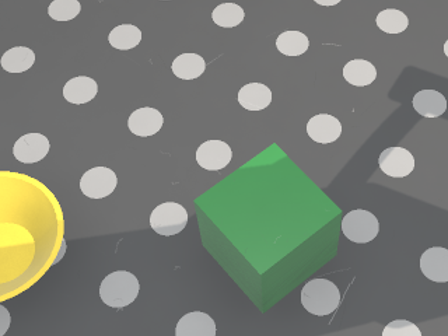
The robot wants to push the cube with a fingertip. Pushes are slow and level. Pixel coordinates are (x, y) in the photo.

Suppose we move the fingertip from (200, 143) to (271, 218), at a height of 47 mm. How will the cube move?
It slides along with almost no turn.
